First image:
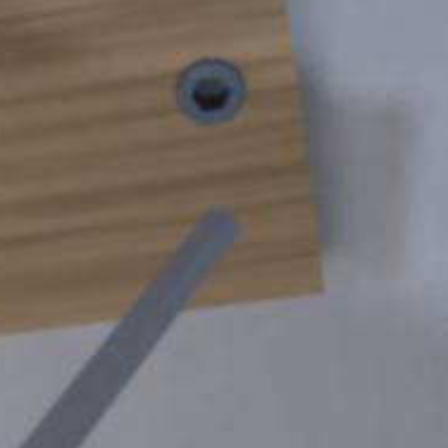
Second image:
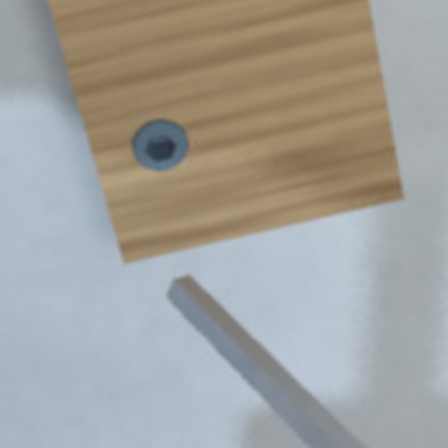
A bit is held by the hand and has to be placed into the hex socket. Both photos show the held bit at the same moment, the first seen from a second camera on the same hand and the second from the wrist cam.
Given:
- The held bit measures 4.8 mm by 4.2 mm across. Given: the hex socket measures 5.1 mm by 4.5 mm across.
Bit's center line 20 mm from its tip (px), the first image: [150, 316]
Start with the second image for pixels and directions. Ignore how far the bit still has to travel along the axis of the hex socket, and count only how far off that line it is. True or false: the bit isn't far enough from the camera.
True
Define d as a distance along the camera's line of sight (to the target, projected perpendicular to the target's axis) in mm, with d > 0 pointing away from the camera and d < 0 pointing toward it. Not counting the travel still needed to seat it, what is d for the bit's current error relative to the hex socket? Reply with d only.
-0.6
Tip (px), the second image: [181, 289]
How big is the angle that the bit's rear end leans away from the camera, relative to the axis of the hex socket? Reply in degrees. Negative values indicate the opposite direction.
-3
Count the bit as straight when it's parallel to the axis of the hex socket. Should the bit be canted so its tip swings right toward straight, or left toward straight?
Right
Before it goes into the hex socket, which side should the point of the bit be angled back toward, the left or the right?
It should be angled back toward the right.
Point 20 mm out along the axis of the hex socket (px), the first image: [215, 156]
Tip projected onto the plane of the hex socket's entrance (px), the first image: [211, 99]
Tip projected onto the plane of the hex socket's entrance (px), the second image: [160, 144]
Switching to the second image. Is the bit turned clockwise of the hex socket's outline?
Yes.
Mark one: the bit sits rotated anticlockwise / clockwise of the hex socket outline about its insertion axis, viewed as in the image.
clockwise
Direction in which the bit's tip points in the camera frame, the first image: [0.45, -0.46, 0.76]
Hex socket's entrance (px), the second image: [160, 148]
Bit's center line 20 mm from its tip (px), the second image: [255, 364]
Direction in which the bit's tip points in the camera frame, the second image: [-0.44, -0.31, 0.84]
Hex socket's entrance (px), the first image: [210, 94]
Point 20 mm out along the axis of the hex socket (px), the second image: [171, 219]
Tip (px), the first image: [221, 225]
